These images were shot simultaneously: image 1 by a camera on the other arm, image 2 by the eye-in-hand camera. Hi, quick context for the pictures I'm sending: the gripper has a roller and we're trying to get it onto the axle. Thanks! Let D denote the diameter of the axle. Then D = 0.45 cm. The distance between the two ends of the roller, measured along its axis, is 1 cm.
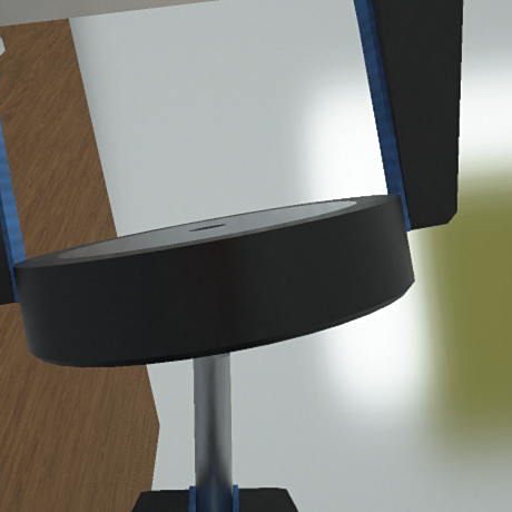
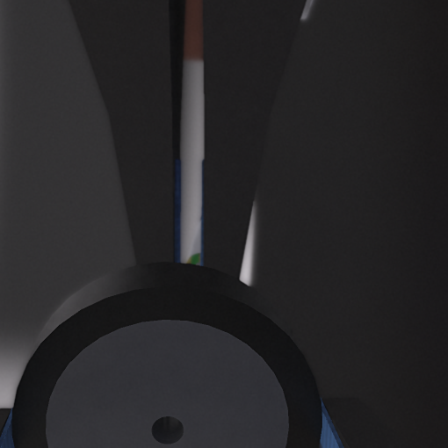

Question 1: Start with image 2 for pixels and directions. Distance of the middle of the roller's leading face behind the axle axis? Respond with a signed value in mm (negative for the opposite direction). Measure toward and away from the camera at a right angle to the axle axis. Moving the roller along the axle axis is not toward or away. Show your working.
Image 2: leading end at (166, 390), axle at (178, 371)
Image 1: leading end at (222, 311), axle at (211, 354)
Let g be the gap along the axis, d the offset away from image 2's camera, and s the offset to the right in image 2
s ≈ -1.2 mm
In image 2 it looks 3.5 mm out along the axis: 0.54 g + 0.84 d + 0.01 s = 3.5
In image 1 it looks 5.1 mm out along the axis: 0.98 g + 0.21 d + 0.05 s = 5.1
Solving: g = 5.1 mm, d = 0.9 mm
Final answer: 0.9
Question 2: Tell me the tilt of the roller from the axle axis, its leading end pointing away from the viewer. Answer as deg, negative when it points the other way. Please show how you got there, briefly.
Leading end at (166, 390)
10 mm back along its center line: (167, 429)
If it were straight, that would be at (156, 429)
The difference has a component of 2.4 px toward the viewer
At about 5.67 px/mm, that's 2.4 / 5.67 = 0.4 mm
Its rear end leans asin(0.4 / 10) = 2° that way, so its leading end points away from the viewer
Final answer: 2
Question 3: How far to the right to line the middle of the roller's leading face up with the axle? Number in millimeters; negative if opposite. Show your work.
Leading end at (166, 390), axle at (178, 371)
Gap along the axis ≈ 5.1 mm
Pushed straight on, it lands at (170, 373)
Its miss has a component of 7.0 px to the left
Scale that way ≈ 5.8 px/mm
Offset = 7.0 / 5.8 = 1.2 mm
Final answer: 1.2
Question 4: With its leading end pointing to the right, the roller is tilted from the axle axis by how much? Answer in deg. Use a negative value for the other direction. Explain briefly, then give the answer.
Leading end at (166, 390)
10 mm back along its center line: (167, 429)
If it were straight, that would be at (156, 429)
The difference has a component of 10.6 px to the right
At about 6.77 px/mm, that's 10.6 / 6.77 = 1.6 mm
Its rear end leans asin(1.6 / 10) = 9° that way, so its leading end points to the left
Final answer: -9
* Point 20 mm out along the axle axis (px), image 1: (209, 187)
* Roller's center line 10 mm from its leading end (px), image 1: (207, 230)
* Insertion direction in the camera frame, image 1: [0.02, 1.00, 0.02]
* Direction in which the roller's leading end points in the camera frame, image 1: [0.18, 0.98, 0.03]
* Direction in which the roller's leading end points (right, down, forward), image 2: [-0.02, -0.27, 0.96]
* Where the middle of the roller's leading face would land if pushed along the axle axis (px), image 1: (223, 353)
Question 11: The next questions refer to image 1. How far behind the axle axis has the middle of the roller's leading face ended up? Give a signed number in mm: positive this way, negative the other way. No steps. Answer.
0.6
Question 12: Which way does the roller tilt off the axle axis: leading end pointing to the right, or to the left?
Right
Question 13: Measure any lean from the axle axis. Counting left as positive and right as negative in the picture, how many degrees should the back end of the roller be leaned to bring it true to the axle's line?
-9°
